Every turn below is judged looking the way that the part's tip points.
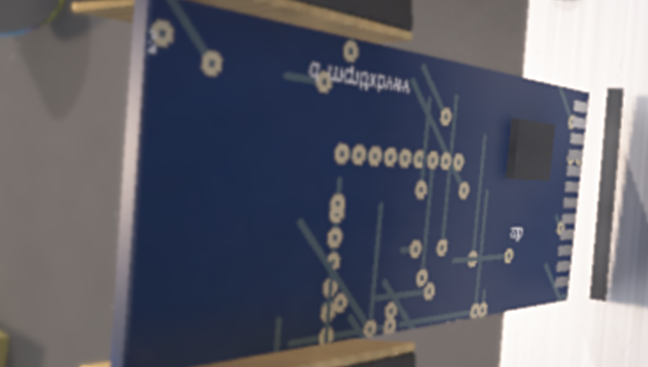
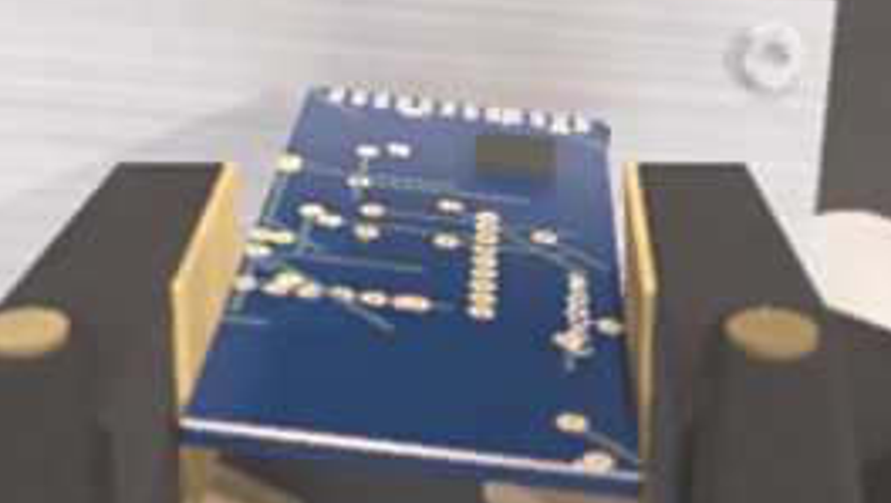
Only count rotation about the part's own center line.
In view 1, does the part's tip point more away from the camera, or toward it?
Away
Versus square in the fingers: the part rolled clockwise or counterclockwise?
Clockwise
